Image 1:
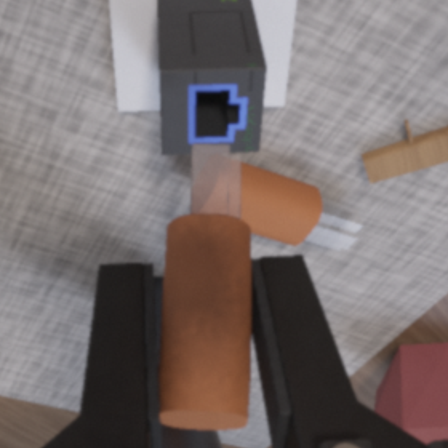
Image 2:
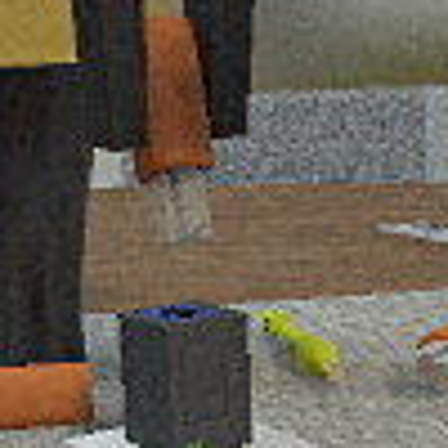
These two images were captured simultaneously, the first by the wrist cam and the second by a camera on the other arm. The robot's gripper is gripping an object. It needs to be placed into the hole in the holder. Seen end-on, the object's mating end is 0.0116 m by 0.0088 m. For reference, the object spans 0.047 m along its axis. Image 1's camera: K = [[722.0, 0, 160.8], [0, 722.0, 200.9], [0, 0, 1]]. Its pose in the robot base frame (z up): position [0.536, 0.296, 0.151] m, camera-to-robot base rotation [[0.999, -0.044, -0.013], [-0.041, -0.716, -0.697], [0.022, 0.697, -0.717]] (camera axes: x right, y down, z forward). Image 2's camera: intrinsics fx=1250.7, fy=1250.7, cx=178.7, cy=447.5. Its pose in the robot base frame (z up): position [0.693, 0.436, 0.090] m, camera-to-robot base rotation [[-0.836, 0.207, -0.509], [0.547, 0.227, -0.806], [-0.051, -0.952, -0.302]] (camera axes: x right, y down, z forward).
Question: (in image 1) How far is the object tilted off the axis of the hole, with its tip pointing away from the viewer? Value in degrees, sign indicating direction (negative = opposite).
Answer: -19
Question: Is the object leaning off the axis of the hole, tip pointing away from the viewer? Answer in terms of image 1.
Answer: No
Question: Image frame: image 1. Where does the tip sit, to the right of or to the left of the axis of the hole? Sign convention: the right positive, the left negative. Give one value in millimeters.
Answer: -1
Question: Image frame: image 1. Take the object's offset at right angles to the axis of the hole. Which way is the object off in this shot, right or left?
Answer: It's off to the left.
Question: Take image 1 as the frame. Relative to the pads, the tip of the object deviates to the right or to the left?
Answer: Right
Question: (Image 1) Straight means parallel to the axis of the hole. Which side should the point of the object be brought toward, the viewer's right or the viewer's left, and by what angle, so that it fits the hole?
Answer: The viewer's left, 7°
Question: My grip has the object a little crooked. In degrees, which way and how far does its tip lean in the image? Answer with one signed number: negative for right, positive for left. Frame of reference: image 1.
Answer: -7°
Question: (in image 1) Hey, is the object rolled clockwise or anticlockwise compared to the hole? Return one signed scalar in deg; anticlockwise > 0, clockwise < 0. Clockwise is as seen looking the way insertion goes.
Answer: 1
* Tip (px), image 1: (210, 159)
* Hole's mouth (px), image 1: (211, 114)
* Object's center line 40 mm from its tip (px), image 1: (204, 375)
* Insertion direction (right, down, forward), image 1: [-0.02, -0.70, 0.72]
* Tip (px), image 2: (186, 243)
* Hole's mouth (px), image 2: (181, 312)
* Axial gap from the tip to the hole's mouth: 15 mm
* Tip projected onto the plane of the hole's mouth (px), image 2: (189, 312)
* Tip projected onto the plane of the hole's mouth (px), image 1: (205, 110)
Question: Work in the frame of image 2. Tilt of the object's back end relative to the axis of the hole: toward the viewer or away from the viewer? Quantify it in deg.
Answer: Away, 19°
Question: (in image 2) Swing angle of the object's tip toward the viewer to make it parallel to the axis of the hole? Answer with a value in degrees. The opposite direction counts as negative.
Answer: -19
